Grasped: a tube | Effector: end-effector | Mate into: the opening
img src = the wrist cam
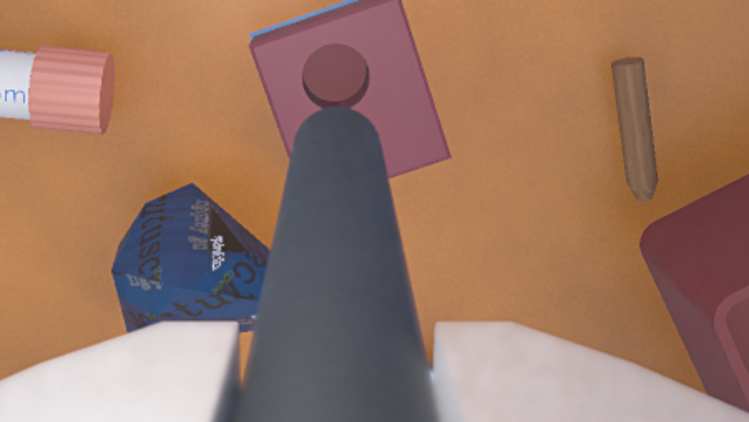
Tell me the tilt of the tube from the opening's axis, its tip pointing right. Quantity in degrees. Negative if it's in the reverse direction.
2
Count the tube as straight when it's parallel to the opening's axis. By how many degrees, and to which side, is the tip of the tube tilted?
2° to the right
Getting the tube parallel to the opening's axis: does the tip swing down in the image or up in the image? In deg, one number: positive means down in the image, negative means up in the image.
1
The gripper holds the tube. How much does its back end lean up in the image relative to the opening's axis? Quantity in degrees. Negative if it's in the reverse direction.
-1
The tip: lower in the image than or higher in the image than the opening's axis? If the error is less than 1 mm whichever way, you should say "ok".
Lower
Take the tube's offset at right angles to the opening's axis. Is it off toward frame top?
No
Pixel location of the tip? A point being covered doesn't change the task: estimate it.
[337, 150]
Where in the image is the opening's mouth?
[335, 77]
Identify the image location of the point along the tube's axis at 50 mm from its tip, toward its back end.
[337, 263]
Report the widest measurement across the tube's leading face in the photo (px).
89 px
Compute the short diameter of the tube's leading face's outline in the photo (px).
86 px
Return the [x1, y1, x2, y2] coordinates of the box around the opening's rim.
[301, 43, 369, 111]
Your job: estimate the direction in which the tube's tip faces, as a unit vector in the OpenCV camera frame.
[0.00, -0.21, 0.98]
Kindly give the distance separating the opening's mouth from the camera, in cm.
19.5 cm
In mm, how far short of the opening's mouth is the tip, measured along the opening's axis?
Hard to tell from nearly end-on: about 45 to 65 mm. A side view would settle it.
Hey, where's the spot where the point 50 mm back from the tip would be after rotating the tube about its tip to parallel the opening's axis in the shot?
[351, 256]
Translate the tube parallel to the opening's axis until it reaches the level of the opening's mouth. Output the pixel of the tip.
[329, 94]
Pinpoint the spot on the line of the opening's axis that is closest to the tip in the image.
[346, 127]
